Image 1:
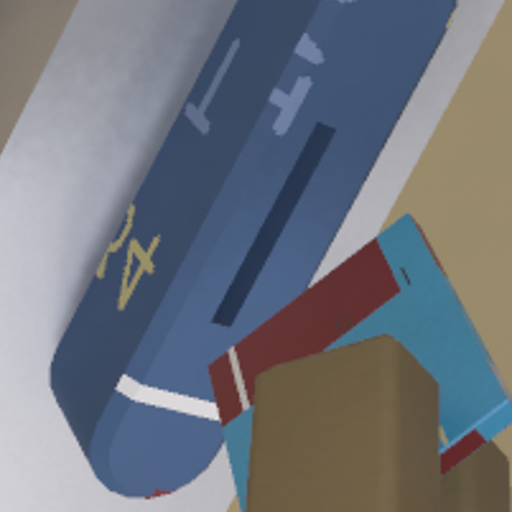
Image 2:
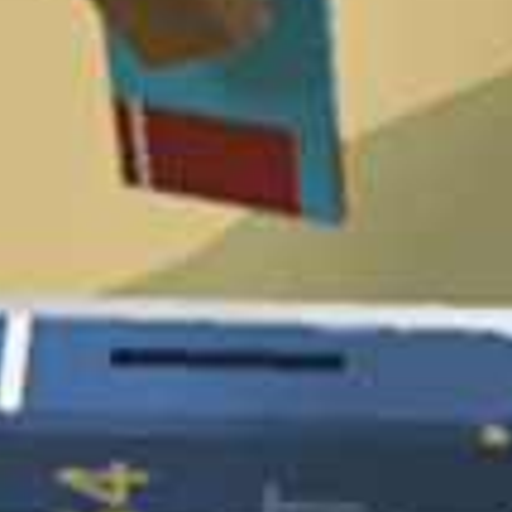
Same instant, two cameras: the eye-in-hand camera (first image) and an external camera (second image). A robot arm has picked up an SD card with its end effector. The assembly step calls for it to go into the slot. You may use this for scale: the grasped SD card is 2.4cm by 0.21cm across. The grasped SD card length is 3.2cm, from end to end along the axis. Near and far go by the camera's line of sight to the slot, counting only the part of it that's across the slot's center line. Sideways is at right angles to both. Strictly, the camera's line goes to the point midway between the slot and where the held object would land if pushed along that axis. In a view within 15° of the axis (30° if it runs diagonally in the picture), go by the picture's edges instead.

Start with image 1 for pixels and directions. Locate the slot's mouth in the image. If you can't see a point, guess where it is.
[273, 226]
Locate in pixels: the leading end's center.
[313, 295]
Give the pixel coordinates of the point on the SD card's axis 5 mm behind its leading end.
[323, 322]
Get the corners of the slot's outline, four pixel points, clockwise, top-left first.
[317, 121], [336, 129], [230, 327], [210, 322]
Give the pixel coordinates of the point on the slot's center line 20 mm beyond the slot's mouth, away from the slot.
[356, 320]
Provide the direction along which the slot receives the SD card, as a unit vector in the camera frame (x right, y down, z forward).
[-0.45, -0.36, 0.82]
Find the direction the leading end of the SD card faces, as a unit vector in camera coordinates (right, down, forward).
[-0.22, -0.35, 0.91]
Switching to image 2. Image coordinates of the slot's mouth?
[226, 359]
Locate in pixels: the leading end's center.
[232, 202]
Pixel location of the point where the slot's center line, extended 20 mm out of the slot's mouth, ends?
[225, 223]
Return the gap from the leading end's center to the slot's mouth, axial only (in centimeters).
1.83 cm
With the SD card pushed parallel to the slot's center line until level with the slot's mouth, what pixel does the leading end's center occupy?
[233, 326]
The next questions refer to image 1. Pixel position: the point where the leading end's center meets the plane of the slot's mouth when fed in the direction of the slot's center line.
[240, 210]
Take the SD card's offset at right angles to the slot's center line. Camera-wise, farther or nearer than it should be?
Nearer
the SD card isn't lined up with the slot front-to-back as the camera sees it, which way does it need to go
back, away from the camera
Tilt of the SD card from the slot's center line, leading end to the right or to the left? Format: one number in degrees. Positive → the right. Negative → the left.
10
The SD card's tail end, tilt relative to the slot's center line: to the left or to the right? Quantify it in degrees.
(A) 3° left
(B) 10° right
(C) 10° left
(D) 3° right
C
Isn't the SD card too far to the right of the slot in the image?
No
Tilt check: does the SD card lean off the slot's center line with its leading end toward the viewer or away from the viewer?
Away
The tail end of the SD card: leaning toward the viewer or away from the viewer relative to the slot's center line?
Toward
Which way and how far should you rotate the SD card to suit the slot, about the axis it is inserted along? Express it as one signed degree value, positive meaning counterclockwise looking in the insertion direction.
+23°
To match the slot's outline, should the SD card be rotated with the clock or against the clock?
against
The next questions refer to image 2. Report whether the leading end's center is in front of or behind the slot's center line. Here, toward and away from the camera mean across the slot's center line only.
Behind
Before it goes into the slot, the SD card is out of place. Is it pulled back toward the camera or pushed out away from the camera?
Pushed out
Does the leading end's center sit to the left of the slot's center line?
No
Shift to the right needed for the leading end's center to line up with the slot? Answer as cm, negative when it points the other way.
-0.07
